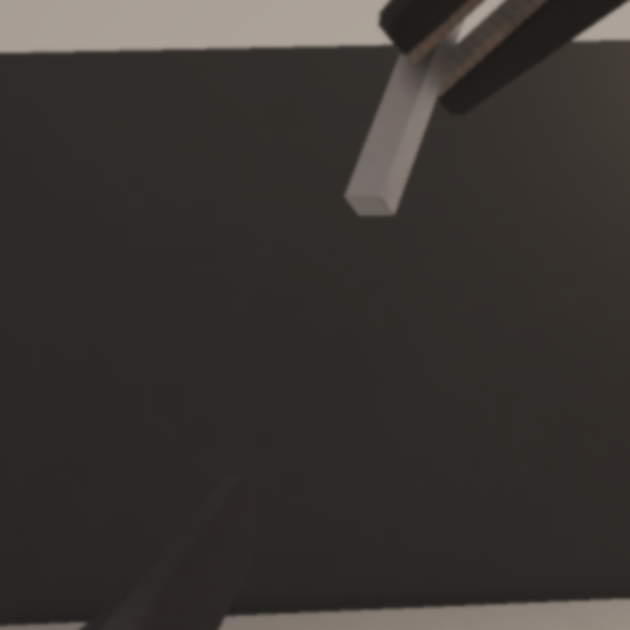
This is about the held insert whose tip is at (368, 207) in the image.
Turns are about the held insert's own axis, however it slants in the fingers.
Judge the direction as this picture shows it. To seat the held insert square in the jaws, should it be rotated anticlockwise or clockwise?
Anticlockwise
